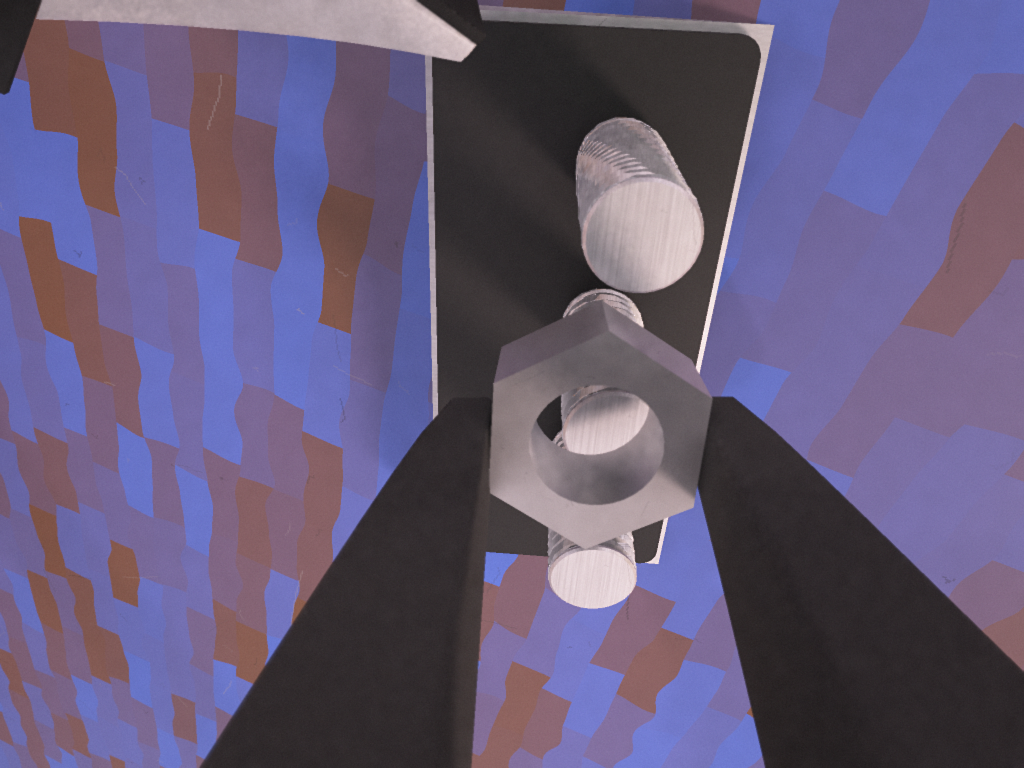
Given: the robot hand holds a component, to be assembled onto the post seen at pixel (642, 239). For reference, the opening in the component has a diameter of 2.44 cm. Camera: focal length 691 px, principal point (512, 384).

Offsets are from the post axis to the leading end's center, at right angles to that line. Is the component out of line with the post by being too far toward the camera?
No
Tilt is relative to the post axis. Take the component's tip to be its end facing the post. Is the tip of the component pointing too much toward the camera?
No
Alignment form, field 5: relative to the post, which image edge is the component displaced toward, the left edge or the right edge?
Left edge
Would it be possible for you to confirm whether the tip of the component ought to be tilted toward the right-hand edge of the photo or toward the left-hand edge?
It ought to be tilted toward the right-hand edge.
